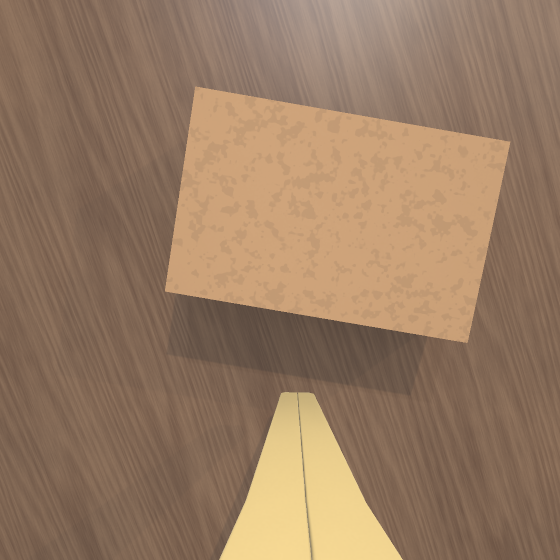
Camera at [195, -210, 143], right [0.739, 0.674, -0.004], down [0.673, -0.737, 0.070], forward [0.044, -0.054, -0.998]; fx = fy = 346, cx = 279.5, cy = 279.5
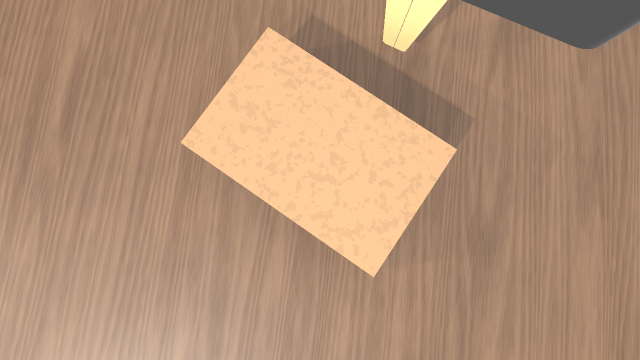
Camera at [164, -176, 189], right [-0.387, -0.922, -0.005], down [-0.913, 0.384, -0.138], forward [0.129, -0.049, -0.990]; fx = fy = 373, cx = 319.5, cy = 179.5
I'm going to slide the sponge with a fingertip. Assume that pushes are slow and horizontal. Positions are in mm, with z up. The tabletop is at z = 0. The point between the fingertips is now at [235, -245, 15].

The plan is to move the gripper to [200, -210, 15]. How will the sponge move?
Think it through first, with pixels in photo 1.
The push goes from [297, 397] to [292, 267].
In photo 1, it goes mostly up.
The center of mass is at [328, 222].
The push's line passes left of the center of mass.
Pushing up, left of the center of mass, turns it clockwise.
Answer: It slides, and turns clockwise by about 5° (seen from above).

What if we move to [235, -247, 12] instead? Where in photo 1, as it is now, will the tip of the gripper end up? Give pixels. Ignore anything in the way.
[294, 397]

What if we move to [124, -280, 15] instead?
[13, 268]
